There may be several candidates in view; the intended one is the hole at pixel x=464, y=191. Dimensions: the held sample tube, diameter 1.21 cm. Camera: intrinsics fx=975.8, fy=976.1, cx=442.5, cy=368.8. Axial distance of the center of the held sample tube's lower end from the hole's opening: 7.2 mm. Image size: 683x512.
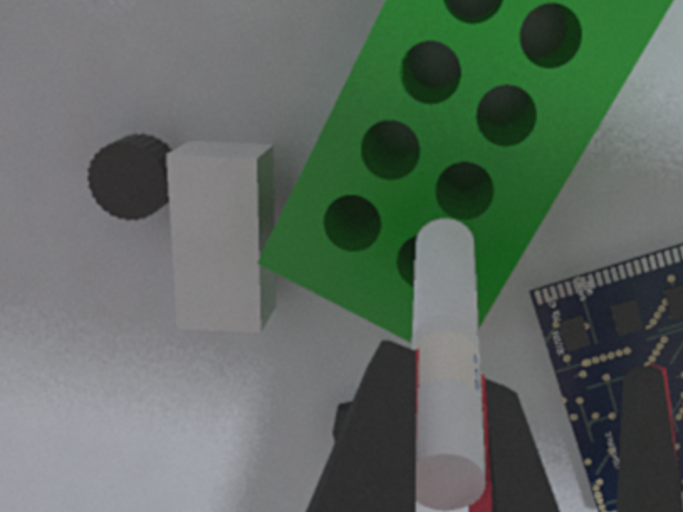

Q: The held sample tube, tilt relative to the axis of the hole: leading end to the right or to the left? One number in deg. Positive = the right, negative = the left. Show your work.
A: Leading end at (445, 242)
50 mm back along its center line: (445, 390)
If it were straight, that would be at (438, 317)
The difference has a component of 6.3 px to the right
At about 5.95 px/mm, that's 6.3 / 5.95 = 1.1 mm
Its back end leans asin(1.1 / 50) = 1° that way, so its leading end points to the left
So: -1
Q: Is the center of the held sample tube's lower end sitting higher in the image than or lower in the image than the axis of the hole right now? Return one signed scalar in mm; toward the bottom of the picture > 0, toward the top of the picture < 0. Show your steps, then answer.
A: Leading end at (445, 242), hole at (464, 191)
Gap along the axis ≈ 7.2 mm
Pushed straight in, it lands at (445, 233)
Its miss has a component of 42.7 px toward the bottom of the picture
Scale that way ≈ 4.56 px/mm
Offset = 42.7 / 4.56 = 9.4 mm
So: 9.4
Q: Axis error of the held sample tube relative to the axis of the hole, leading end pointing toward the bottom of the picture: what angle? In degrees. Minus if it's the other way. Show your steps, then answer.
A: Leading end at (445, 242)
50 mm back along its center line: (445, 390)
If it were straight, that would be at (438, 317)
The difference has a component of 76.5 px toward the bottom of the picture
At about 5.57 px/mm, that's 76.5 / 5.57 = 13.7 mm
Its back end leans asin(13.7 / 50) = 16° that way, so its leading end points toward the top of the picture
So: -16
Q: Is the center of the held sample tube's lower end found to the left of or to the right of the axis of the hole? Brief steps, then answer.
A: Leading end at (445, 242), hole at (464, 191)
Gap along the axis ≈ 7.2 mm
Pushed straight in, it lands at (445, 233)
Its miss has a component of 18.6 px to the left
Scale that way ≈ 4.61 px/mm
Offset = 18.6 / 4.61 = 4.0 mm
So: left
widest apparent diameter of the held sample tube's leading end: 51 px
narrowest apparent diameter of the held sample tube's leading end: 44 px
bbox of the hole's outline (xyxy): [435, 161, 493, 220]
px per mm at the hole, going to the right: 4.6
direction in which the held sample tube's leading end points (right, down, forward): [0.00, -0.61, 0.79]
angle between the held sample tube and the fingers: 0°
